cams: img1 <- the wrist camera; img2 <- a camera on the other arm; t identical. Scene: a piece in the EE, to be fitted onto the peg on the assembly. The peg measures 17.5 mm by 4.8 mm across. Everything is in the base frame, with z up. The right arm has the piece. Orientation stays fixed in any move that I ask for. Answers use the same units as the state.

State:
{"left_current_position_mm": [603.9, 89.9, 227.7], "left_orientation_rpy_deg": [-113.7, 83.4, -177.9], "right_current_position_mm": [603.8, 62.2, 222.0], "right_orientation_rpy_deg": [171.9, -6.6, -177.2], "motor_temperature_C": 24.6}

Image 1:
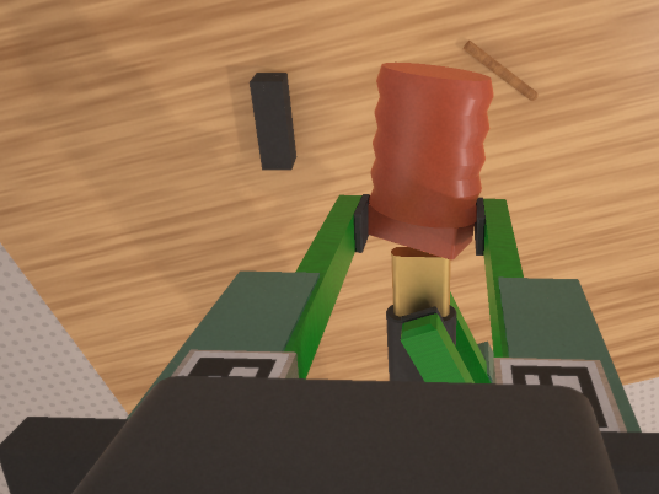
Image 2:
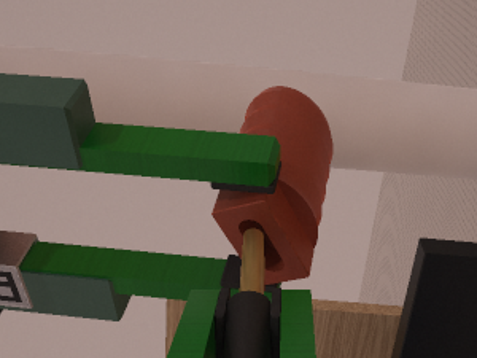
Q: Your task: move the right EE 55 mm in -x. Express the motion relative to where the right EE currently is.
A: [-55.0, 0.0, 0.0]
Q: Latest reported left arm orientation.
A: [-113.7, 83.4, -177.9]
